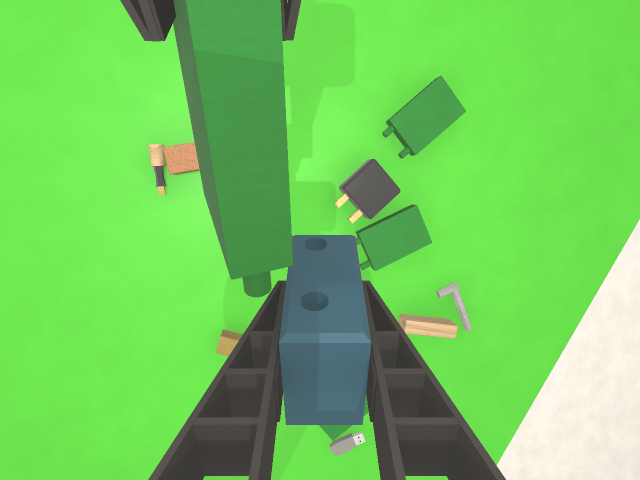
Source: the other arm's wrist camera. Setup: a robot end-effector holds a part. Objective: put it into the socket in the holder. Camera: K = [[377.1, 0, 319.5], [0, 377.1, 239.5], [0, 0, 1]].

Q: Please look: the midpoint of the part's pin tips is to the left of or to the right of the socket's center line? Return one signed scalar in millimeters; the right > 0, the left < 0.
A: -19.6
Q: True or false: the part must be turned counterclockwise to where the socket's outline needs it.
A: False
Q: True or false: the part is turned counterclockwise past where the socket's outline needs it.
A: True
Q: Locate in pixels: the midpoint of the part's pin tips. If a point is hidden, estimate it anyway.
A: (246, 260)
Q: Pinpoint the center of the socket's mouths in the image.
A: (315, 269)
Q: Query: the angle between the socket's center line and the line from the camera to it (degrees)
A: 53
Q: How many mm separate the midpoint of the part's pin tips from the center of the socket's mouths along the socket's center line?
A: 5.6 mm
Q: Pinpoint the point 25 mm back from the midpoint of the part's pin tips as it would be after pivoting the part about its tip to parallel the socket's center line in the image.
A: (235, 177)
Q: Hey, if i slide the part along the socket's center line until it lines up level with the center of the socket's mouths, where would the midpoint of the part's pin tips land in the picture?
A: (248, 276)
